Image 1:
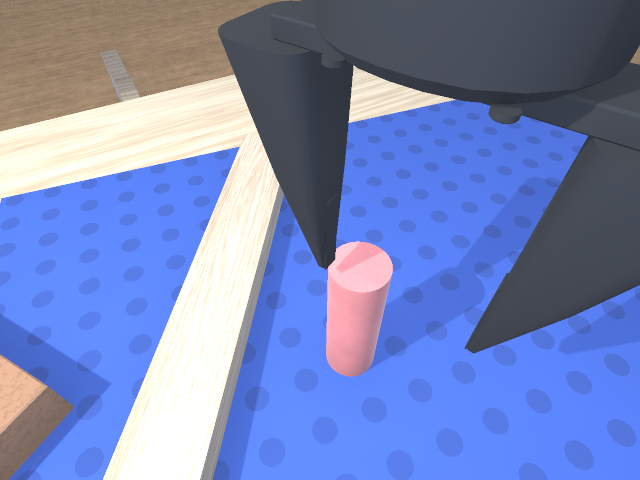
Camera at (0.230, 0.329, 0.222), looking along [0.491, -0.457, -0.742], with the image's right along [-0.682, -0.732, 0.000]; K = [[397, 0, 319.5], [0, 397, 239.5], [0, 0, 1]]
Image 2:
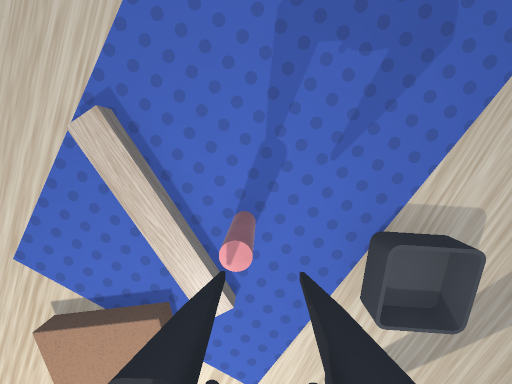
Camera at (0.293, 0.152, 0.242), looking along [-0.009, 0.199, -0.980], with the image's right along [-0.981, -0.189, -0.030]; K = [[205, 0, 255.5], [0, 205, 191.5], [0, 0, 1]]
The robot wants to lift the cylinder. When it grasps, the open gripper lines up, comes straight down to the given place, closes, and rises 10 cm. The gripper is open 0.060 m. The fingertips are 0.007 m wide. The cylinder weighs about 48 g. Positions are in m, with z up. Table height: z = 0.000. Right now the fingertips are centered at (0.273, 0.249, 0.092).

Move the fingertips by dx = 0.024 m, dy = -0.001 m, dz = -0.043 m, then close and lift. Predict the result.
It's held firmly, and lifts cleanly.

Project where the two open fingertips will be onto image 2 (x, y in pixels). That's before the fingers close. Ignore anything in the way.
(209, 244) and (268, 245)

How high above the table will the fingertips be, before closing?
0.049 m

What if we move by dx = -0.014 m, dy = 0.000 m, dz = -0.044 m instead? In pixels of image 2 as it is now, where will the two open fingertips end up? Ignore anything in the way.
(246, 251) and (304, 252)

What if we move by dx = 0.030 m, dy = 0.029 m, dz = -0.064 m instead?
(205, 259) and (257, 259)

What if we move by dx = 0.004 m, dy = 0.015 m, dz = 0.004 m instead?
(216, 292) and (290, 293)

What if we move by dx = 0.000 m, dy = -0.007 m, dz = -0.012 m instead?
(229, 259) and (298, 260)
